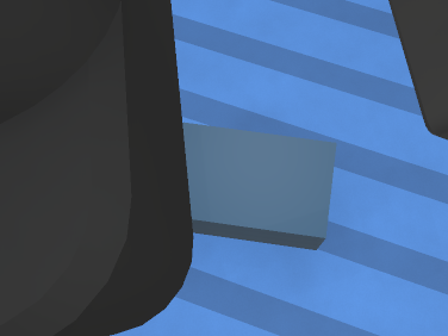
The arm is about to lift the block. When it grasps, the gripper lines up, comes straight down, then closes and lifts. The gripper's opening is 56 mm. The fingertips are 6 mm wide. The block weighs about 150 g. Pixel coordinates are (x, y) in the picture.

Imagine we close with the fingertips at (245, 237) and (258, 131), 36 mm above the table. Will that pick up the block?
Yes
